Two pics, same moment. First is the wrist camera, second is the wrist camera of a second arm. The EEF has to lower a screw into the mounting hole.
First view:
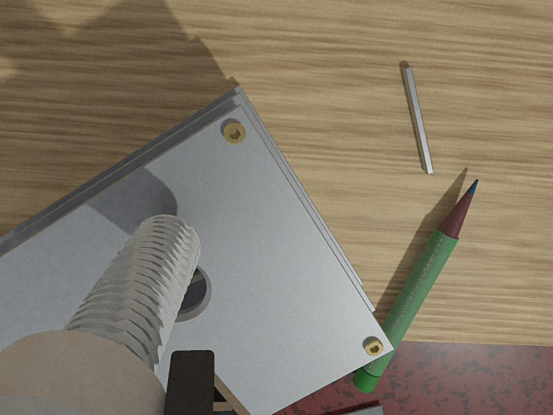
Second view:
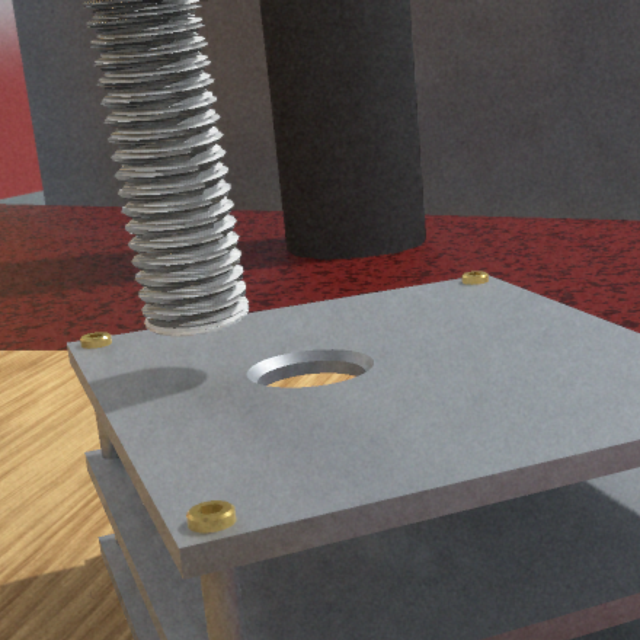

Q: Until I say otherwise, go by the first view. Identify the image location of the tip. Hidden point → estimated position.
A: [167, 244]

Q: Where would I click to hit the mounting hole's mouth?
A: [174, 290]

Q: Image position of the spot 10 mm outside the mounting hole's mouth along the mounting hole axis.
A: [170, 307]

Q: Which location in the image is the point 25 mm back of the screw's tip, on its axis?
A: [143, 288]

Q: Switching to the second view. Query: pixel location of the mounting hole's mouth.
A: [310, 367]

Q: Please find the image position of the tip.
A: [197, 318]

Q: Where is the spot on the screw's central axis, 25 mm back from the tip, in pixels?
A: [174, 188]

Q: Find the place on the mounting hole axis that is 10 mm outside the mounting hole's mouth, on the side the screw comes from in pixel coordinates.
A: [305, 315]

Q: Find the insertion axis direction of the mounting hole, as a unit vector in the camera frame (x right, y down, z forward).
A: [0.07, 0.96, 0.29]

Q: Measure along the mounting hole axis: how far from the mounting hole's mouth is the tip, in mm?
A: 9.9 mm

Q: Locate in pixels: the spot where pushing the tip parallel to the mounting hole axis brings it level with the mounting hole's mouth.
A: [204, 369]

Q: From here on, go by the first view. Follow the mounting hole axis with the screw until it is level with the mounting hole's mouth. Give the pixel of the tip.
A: [171, 231]

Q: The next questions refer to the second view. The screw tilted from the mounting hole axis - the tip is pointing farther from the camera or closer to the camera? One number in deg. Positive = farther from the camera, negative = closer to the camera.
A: 5

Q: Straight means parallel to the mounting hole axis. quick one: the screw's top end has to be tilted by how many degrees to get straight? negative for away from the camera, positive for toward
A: -5°

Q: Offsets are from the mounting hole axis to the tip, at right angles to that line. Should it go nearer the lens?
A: Yes

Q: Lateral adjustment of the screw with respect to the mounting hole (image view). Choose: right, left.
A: Right

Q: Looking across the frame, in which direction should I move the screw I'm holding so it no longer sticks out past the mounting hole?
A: To the right.
